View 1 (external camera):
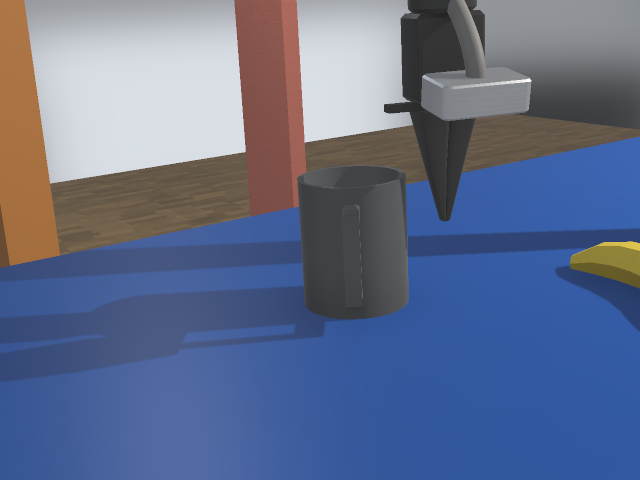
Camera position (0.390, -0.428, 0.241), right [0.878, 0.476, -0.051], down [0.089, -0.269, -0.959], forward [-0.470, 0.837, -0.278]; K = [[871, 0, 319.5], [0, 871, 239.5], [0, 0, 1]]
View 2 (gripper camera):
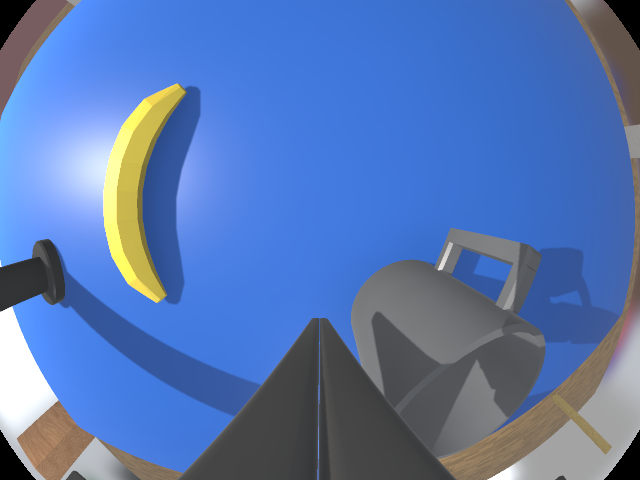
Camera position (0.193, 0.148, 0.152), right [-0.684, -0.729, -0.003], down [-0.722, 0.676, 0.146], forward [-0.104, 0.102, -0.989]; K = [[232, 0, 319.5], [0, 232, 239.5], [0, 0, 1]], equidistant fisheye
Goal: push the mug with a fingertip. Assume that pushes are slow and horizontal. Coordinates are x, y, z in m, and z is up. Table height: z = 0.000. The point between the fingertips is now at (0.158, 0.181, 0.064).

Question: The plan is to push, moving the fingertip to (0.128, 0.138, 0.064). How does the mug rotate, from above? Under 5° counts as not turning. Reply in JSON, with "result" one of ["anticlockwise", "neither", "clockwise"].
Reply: {"result": "clockwise"}

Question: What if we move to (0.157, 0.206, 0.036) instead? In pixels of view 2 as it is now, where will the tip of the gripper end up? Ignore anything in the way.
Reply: (289, 326)

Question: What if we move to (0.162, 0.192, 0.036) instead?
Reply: (300, 305)
